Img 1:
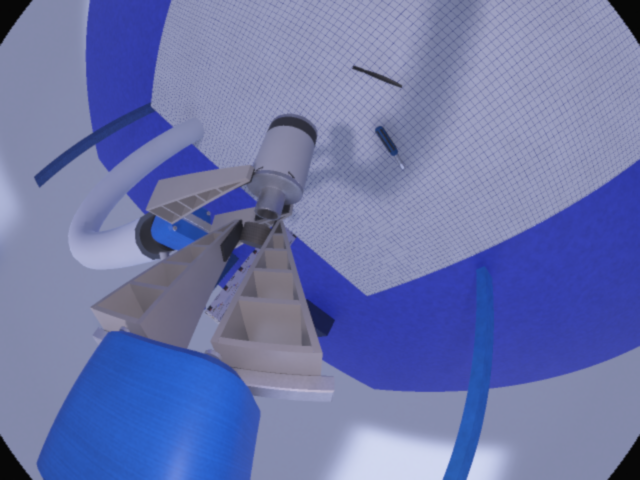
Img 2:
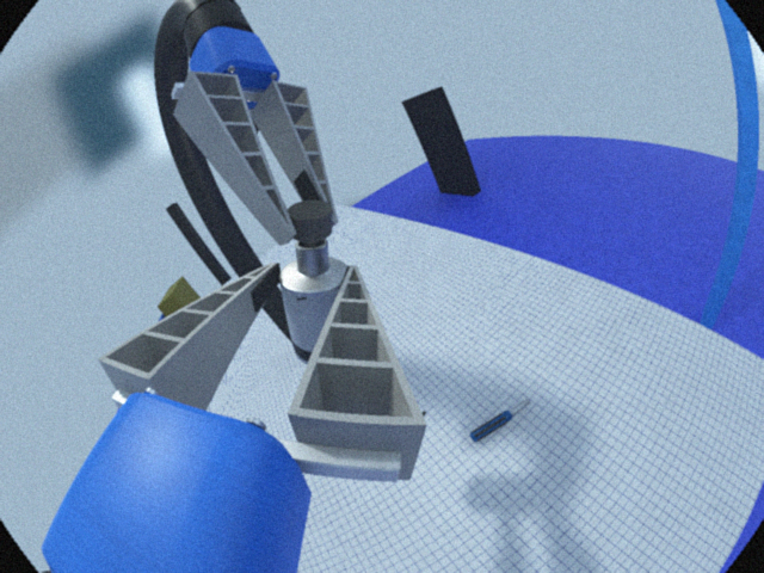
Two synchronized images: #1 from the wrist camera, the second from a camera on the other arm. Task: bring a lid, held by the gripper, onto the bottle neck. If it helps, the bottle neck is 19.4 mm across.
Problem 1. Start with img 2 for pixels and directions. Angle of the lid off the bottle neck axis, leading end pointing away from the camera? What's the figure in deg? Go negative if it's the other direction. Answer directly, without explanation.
8
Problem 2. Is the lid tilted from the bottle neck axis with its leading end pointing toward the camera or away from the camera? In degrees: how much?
8° away
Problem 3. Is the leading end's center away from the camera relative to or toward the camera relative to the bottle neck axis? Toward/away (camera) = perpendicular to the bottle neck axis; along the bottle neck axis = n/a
Toward
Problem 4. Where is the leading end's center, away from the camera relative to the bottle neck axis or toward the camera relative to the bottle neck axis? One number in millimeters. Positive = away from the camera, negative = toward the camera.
-5.4
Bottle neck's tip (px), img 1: (267, 214)
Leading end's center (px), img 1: (260, 227)
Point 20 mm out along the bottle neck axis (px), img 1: (259, 240)
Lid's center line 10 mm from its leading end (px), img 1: (256, 240)
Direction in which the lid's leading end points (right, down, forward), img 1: [0.25, -0.94, 0.22]
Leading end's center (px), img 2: (310, 231)
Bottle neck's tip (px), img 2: (311, 242)
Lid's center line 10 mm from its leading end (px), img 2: (310, 214)
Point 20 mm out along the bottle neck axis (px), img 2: (309, 209)
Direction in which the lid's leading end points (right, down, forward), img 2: [-0.09, 0.75, 0.66]
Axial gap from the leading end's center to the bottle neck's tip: 9.2 mm
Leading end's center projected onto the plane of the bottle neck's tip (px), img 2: (311, 246)
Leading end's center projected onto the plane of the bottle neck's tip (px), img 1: (263, 216)
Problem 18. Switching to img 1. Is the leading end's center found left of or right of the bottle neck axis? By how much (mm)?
2.1 mm left
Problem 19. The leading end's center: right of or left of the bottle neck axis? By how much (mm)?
2.1 mm left
